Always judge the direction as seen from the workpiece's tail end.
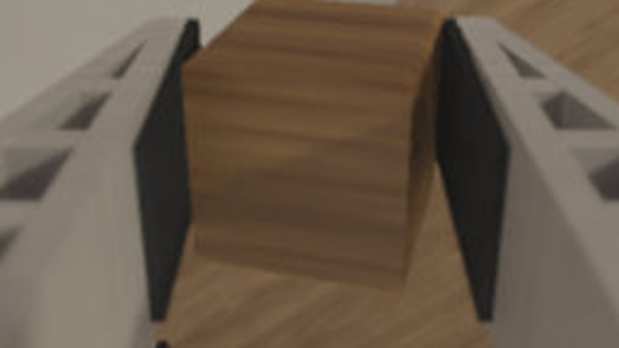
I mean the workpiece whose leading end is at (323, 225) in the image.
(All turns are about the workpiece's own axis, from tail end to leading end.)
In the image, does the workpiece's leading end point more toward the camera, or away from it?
Away
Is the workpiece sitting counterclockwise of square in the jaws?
No
